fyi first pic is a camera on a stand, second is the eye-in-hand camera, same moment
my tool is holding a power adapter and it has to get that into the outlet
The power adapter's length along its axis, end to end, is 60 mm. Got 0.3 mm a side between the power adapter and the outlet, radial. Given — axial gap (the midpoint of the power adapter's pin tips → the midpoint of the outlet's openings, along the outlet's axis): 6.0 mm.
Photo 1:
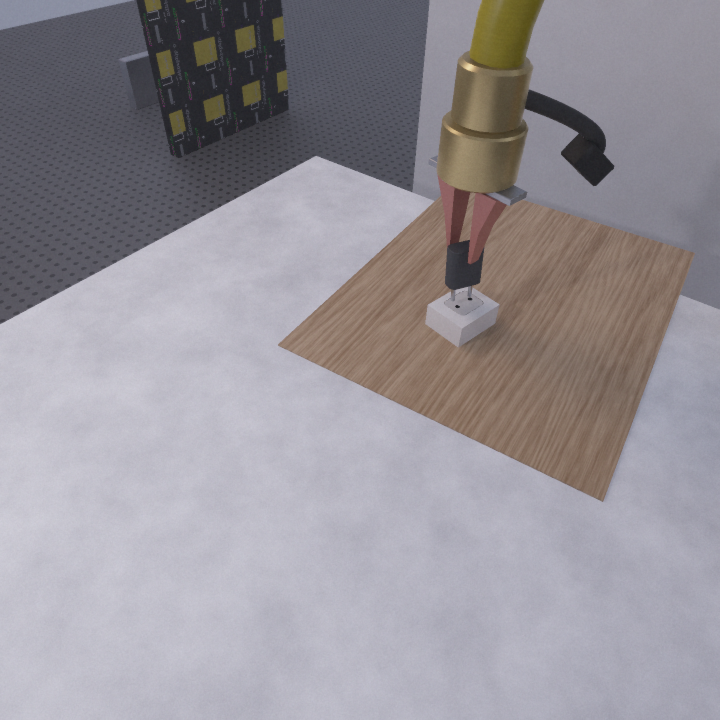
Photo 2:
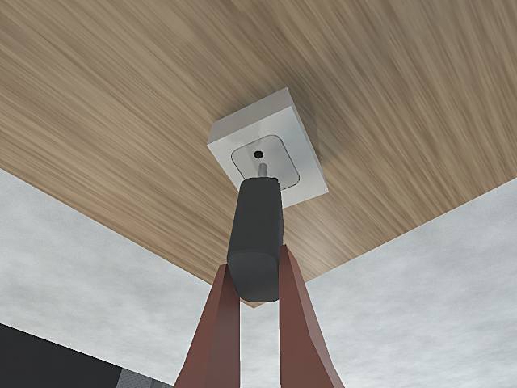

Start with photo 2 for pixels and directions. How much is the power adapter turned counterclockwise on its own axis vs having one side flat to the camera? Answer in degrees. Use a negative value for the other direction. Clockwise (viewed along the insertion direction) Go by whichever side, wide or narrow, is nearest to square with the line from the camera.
10
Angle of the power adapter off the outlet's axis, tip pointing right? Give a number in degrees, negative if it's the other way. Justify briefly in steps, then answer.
Tip at (265, 180)
50 mm back along its center line: (257, 258)
If it were straight, that would be at (267, 255)
The difference has a component of 9.6 px left
At about 2.52 px/mm, that's 9.6 / 2.52 = 3.8 mm
Its rear end leans asin(3.8 / 50) = 4° that way, so its tip points right
Answer: 4
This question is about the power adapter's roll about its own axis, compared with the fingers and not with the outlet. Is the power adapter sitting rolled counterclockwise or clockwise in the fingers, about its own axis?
Clockwise
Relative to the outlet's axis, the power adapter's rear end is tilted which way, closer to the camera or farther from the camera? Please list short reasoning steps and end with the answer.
If it were straight, the power adapter would be seen about 37° from end-on
It's seen about 39° from end-on
Its rear end leans 39 - 37 = 2° farther from the camera, so its tip points closer to the camera
Answer: Farther
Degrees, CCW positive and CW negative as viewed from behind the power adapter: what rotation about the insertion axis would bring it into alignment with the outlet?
20°
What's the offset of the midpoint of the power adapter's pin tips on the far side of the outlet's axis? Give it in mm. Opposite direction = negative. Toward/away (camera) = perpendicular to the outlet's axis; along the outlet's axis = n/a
3.6
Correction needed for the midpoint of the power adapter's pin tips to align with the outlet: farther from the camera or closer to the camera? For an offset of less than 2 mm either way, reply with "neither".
Closer
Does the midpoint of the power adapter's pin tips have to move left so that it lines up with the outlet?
No
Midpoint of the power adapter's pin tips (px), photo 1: (460, 298)
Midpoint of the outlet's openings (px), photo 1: (463, 302)
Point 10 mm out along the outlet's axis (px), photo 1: (465, 295)
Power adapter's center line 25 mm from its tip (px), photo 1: (463, 277)
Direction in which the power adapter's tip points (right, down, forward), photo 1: [0.02, 0.75, 0.66]
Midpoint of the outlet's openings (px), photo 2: (266, 168)
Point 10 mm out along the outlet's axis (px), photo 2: (266, 179)
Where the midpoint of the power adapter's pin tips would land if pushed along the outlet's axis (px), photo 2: (264, 173)
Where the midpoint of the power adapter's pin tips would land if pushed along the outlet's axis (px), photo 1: (460, 302)
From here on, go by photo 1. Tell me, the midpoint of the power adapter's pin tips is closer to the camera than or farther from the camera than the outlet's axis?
Closer
